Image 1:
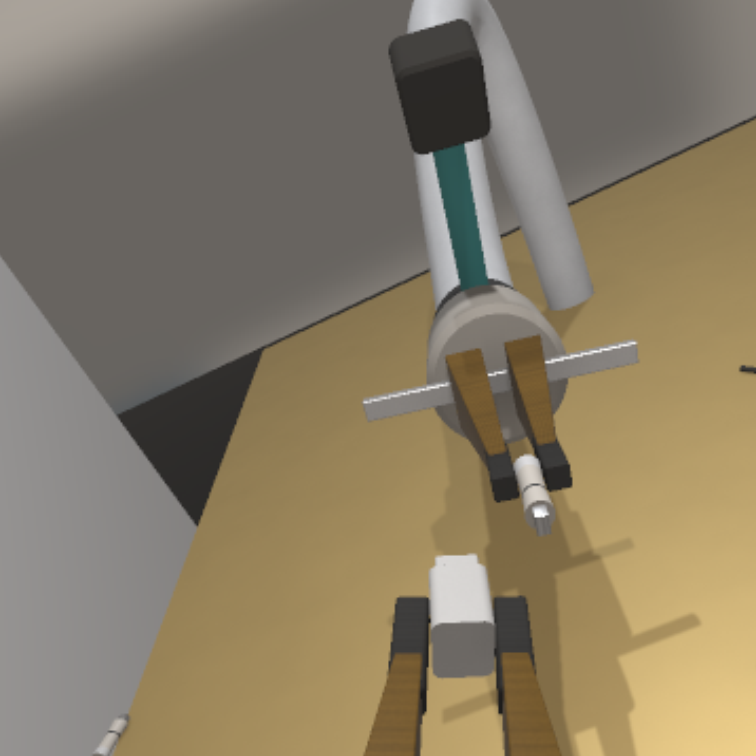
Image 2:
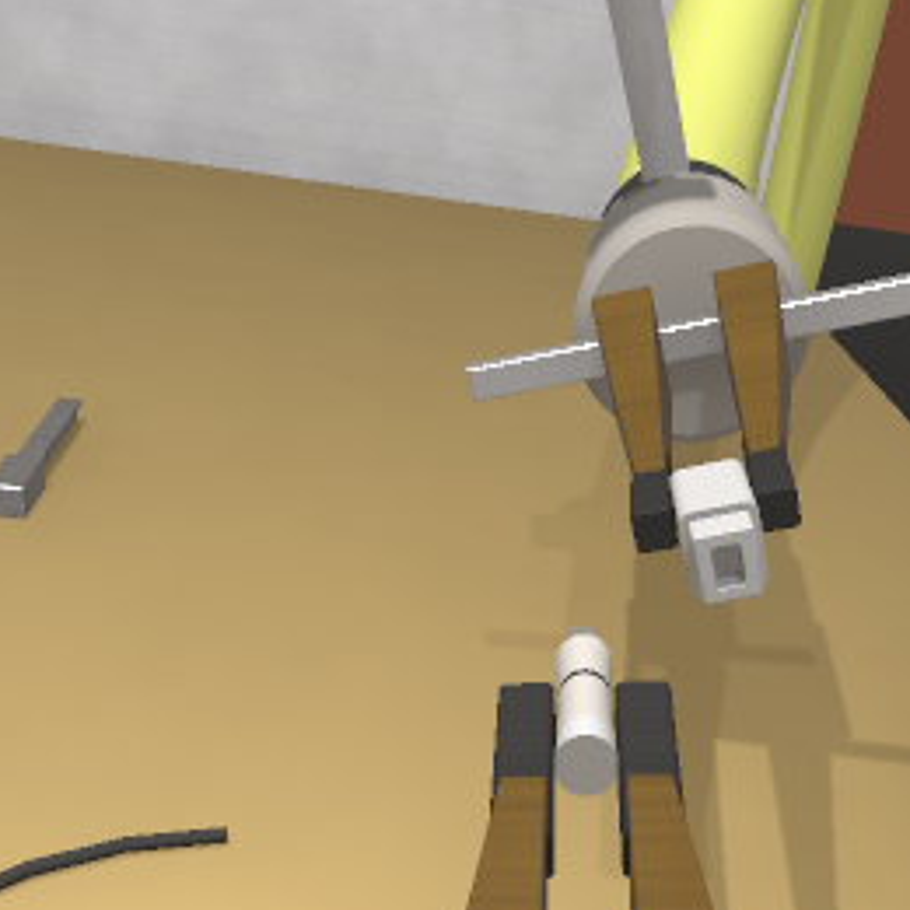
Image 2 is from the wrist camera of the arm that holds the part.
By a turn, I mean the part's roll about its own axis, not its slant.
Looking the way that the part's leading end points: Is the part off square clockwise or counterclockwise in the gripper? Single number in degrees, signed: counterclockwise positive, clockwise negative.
0
